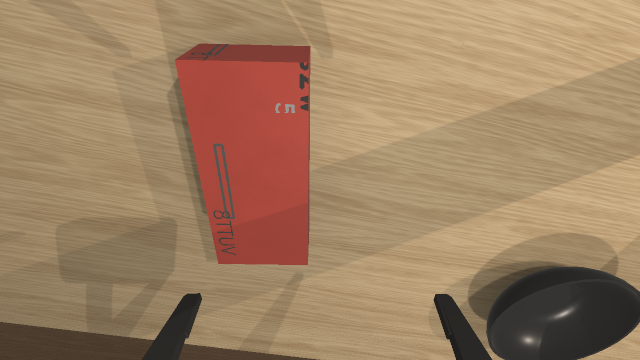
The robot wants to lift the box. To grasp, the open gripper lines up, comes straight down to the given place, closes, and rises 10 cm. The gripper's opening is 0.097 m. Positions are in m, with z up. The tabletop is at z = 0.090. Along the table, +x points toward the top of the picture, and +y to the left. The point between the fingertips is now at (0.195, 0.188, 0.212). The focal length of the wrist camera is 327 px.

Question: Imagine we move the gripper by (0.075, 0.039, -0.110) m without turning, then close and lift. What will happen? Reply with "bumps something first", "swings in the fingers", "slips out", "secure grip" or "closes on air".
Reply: secure grip

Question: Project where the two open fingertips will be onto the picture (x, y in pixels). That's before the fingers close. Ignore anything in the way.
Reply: (165, 48) and (335, 50)

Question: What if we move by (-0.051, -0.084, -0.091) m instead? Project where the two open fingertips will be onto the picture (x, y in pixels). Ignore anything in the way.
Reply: (367, 235) and (499, 235)

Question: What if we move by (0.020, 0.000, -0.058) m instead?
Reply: (226, 178) and (409, 179)

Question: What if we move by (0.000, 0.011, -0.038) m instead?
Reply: (201, 233) and (390, 234)

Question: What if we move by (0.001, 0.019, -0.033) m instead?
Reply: (182, 238) and (376, 239)

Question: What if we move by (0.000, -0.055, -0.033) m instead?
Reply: (331, 239) and (524, 240)

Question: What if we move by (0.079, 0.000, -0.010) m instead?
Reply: (161, 105) and (472, 107)

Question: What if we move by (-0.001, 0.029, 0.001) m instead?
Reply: (132, 298) and (365, 299)
